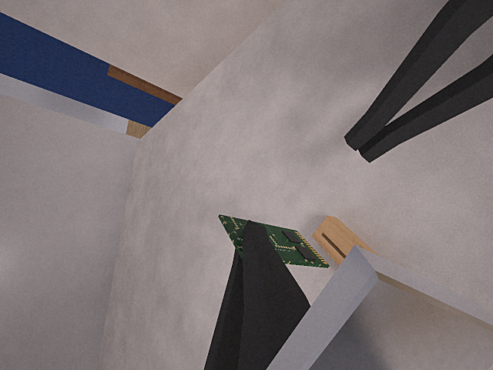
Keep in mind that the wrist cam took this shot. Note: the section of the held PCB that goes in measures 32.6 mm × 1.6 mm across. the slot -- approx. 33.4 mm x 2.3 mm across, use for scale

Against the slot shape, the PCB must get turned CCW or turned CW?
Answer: CW
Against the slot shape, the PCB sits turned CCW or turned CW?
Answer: CCW
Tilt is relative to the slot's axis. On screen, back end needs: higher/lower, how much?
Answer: Lower, 3°
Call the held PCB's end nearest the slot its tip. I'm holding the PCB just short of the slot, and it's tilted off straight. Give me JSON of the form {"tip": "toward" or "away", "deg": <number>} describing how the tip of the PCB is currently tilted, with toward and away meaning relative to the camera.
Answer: {"tip": "toward", "deg": 5}
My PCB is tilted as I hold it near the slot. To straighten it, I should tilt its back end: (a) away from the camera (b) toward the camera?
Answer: b
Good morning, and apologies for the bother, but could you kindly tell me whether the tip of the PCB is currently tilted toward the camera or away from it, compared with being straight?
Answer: Toward
